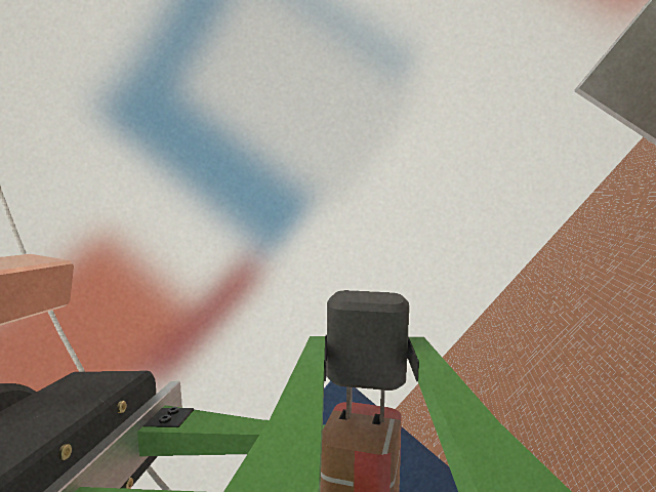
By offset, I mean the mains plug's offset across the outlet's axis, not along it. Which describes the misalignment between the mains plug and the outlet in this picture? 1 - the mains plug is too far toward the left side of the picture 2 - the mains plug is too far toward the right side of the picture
2
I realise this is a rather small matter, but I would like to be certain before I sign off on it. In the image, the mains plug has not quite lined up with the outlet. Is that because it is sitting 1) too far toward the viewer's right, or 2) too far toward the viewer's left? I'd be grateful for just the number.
1
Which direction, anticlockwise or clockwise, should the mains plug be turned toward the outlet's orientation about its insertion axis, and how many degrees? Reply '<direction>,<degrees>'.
clockwise,6
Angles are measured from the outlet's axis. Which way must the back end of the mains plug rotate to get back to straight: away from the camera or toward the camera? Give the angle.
Away from the camera, 6°
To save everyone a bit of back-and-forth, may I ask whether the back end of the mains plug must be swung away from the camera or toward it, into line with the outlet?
Away
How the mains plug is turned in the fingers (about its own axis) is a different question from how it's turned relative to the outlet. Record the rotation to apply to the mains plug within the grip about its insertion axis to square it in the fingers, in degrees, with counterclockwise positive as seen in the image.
+9°
